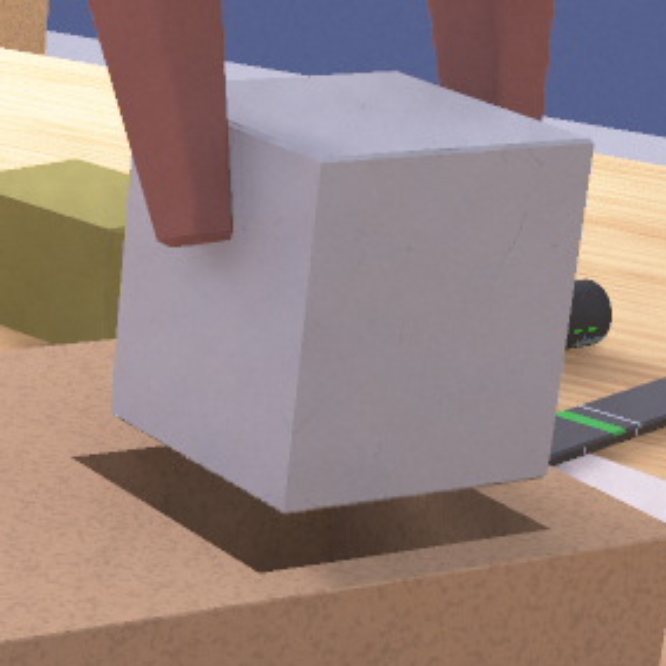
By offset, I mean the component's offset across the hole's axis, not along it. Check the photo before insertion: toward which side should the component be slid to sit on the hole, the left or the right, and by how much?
The left, 1.9 mm
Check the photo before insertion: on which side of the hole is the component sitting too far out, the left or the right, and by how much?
The right, 1.9 mm
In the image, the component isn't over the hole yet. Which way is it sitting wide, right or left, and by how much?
Right, 1.9 mm
